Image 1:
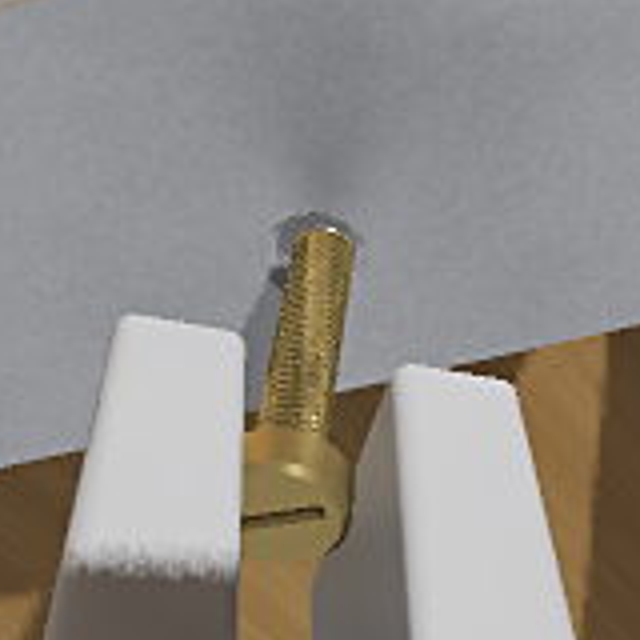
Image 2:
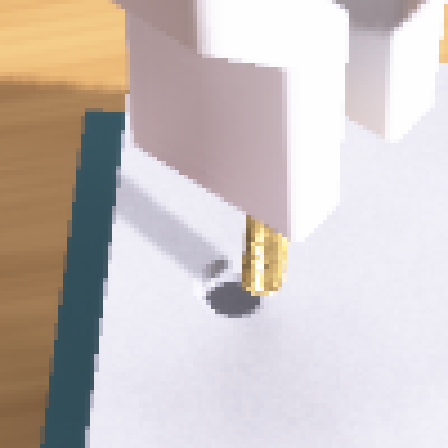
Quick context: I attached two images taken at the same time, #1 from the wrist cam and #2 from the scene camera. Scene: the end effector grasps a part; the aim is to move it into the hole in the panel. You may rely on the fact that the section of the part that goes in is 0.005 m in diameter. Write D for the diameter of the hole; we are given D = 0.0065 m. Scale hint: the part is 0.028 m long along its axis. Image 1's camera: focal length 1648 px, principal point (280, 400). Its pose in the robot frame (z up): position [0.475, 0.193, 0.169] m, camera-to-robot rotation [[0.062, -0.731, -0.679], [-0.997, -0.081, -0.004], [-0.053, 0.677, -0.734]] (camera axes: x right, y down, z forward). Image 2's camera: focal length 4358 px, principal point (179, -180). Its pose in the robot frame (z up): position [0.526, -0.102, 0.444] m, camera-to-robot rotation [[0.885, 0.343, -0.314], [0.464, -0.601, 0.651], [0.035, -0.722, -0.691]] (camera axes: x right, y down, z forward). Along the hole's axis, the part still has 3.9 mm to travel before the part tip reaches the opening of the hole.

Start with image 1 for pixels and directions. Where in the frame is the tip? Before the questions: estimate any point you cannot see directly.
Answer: (324, 250)
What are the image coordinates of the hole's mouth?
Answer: (315, 257)
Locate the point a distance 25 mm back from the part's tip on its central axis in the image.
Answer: (283, 481)
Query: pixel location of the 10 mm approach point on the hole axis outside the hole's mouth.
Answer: (310, 338)
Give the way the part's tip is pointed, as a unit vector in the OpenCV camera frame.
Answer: [0.13, -0.67, 0.73]
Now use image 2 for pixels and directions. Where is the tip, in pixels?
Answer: (261, 280)
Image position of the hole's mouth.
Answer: (233, 287)
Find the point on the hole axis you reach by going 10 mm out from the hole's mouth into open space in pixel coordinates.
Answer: (236, 229)
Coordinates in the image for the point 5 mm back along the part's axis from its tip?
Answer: (265, 249)
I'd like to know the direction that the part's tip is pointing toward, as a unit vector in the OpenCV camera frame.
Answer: [-0.07, 0.77, 0.64]
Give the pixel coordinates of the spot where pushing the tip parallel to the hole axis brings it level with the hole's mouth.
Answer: (260, 303)
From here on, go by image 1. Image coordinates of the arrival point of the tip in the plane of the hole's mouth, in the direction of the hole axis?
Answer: (325, 220)
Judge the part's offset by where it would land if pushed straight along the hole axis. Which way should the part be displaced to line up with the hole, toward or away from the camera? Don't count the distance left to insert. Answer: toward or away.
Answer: away
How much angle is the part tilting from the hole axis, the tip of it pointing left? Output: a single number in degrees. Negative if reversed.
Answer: -4
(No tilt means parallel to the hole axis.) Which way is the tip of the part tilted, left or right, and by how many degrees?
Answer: Right, 4 degrees
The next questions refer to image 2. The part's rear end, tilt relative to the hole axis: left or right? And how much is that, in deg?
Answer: right, 1°
